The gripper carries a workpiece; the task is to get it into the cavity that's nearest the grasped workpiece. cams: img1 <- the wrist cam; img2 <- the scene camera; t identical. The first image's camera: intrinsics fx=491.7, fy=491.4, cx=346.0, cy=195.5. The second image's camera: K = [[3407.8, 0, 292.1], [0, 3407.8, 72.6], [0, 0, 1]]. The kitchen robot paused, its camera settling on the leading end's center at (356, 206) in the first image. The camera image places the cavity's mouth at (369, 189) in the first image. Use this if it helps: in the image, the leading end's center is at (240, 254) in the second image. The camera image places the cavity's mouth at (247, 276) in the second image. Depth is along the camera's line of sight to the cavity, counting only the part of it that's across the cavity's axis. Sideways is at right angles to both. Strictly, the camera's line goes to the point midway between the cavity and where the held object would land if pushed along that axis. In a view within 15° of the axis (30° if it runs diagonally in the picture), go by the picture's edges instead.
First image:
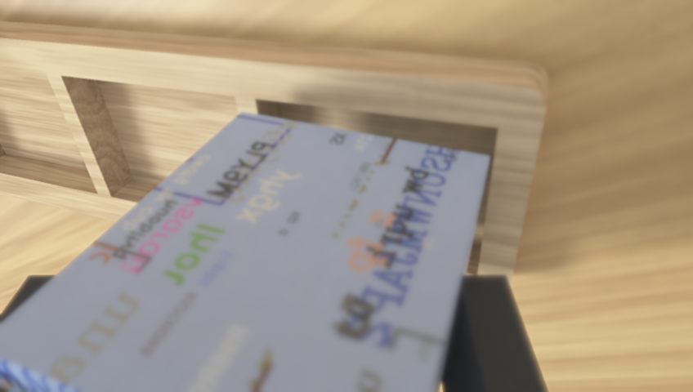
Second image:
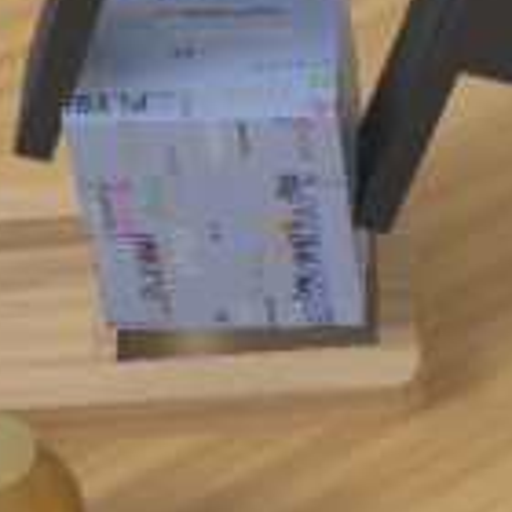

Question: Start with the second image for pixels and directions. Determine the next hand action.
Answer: Turn the workpiece 3 deg counterclockwise, as seen from its rear end. Then slide it straight in.
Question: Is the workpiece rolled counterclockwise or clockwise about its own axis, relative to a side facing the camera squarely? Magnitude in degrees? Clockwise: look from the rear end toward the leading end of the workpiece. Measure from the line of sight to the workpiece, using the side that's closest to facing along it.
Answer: clockwise, 11 deg
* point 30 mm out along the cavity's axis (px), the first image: (295, 318)
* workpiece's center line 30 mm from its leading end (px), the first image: (275, 350)
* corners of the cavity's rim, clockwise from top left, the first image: (254, 98), (498, 127), (477, 275), (278, 232)
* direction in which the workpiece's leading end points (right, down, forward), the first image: [0.34, -0.57, 0.75]
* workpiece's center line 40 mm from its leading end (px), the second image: (211, 79)
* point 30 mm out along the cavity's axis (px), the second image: (224, 148)
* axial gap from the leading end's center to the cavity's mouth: 5.3 mm
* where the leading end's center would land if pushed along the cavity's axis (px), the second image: (244, 276)
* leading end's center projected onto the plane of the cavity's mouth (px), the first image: (366, 188)
